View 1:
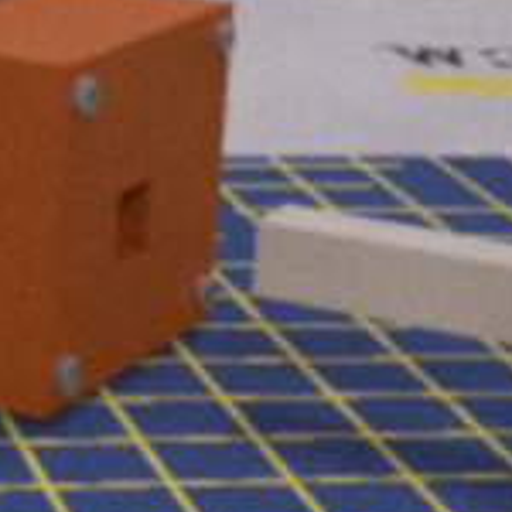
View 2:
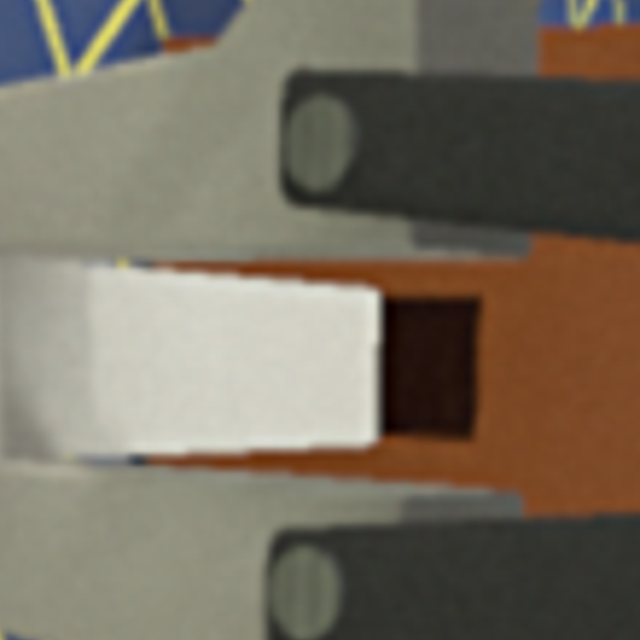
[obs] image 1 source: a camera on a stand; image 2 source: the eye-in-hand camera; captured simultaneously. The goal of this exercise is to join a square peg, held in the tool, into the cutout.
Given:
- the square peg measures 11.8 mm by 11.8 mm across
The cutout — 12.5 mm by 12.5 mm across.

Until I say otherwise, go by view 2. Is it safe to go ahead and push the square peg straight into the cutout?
Yes. It's lined up and straight, so push it straight in.
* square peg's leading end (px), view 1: [269, 249]
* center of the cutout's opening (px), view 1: [133, 224]
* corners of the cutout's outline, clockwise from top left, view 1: [119, 194], [152, 178], [146, 253], [114, 271]
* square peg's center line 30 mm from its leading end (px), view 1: [453, 283]
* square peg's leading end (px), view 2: [305, 364]
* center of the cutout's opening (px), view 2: [406, 368]
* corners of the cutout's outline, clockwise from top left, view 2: [340, 294], [478, 296], [473, 443], [336, 437]
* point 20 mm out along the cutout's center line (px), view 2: [319, 365]
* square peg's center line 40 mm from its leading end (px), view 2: [70, 359]
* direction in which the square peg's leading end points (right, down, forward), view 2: [0.48, 0.01, 0.88]
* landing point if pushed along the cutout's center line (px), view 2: [407, 367]
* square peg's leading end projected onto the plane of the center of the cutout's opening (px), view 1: [133, 224]
